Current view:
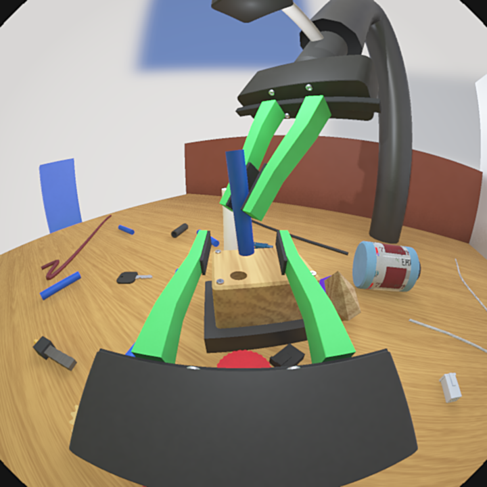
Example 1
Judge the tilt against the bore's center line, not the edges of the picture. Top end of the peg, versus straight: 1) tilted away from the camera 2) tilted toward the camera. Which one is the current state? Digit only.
2
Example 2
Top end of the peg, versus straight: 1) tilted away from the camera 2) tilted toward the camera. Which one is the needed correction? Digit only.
1
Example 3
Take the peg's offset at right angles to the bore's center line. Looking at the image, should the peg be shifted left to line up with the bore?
Yes
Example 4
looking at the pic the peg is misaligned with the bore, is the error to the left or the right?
to the right
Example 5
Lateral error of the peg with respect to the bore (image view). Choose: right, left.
Right
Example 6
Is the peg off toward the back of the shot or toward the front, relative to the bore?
Toward the back
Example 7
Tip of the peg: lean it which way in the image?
Left
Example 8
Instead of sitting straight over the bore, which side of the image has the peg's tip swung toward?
Right
